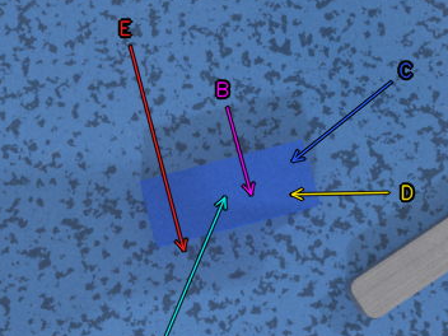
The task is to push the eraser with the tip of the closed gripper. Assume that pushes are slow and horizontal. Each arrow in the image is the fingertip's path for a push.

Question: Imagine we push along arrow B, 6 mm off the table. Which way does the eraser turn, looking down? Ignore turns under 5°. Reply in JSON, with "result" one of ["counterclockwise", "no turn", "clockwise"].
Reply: {"result": "clockwise"}
